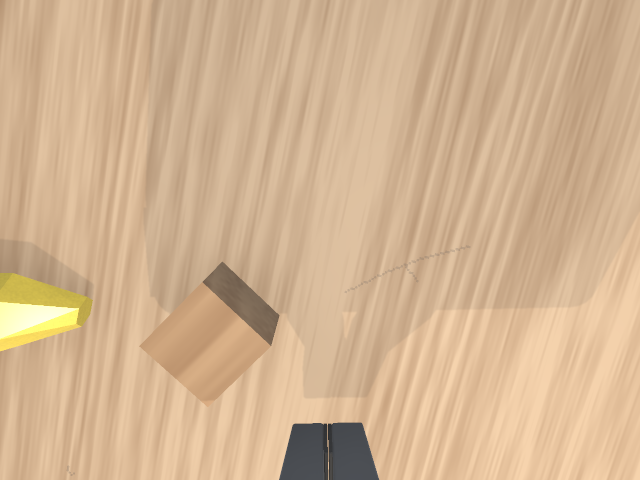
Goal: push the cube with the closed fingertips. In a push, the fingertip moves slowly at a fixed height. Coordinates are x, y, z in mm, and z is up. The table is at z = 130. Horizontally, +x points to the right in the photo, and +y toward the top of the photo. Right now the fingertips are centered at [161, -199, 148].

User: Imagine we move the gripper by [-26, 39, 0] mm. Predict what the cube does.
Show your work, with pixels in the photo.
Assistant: The push goes from [327, 441] to [237, 316].
In the photo, it goes mostly up.
The center of mass is at [215, 329]. Projected to the push's height, it's at [211, 335].
The push's line passes right of the center of mass.
Pushing up, right of the center of mass, turns it counterclockwise.
Answer: It slides, and turns counterclockwise by about 35° (seen from above).

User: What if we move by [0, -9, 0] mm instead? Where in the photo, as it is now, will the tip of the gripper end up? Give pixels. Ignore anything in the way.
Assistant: [328, 467]
